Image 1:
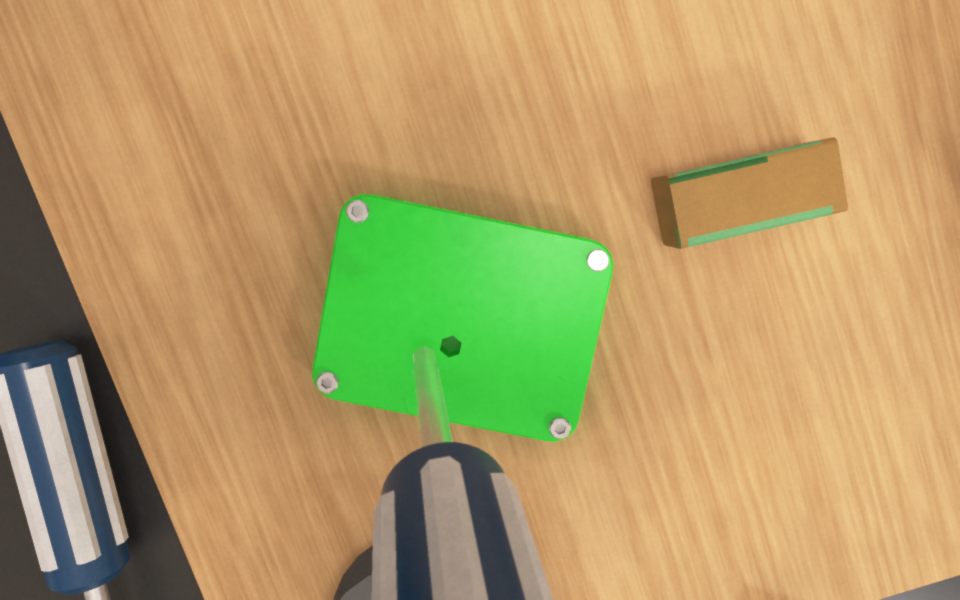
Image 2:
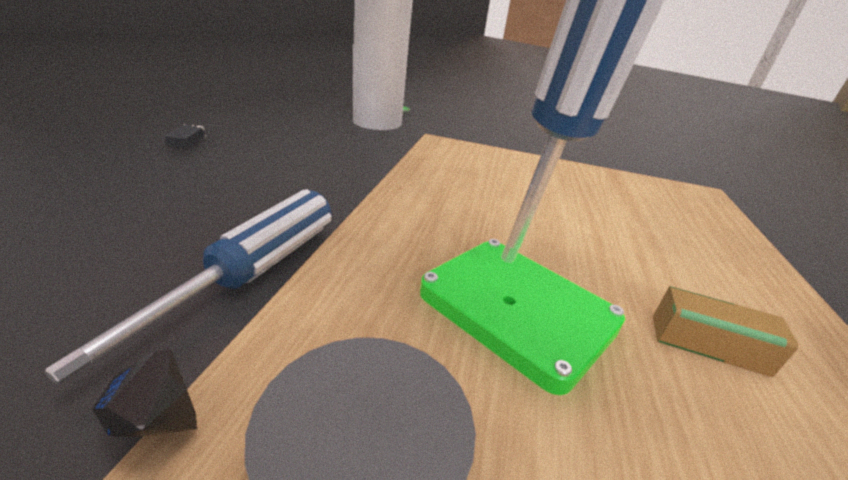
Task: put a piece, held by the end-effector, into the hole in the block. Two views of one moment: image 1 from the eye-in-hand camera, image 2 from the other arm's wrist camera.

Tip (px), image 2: x=507, y=258
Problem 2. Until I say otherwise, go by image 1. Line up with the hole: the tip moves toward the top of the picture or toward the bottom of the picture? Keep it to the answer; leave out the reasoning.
Down
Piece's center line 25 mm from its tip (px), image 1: x=429, y=395
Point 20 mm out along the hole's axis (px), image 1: x=447, y=361
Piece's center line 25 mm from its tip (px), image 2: x=524, y=217
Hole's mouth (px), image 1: x=450, y=346
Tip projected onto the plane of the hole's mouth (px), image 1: x=429, y=341
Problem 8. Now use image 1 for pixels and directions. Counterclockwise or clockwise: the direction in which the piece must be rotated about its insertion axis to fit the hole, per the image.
clockwise
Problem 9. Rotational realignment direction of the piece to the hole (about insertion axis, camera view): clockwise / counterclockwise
clockwise
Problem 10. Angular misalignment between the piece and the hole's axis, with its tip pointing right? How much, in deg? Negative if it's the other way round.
-8
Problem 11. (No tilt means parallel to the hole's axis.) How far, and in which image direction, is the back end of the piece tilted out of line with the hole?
8° to the right
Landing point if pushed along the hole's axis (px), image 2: x=498, y=293
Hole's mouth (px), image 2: x=509, y=300
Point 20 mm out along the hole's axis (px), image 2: x=519, y=266
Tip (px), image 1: x=423, y=356
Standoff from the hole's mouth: 20 mm
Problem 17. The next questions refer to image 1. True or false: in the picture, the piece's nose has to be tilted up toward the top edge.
False
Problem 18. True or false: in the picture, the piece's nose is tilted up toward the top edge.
True
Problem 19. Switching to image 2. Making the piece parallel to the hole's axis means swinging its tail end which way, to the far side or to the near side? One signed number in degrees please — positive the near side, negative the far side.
-11
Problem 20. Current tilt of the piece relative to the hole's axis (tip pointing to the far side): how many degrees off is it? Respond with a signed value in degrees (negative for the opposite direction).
11
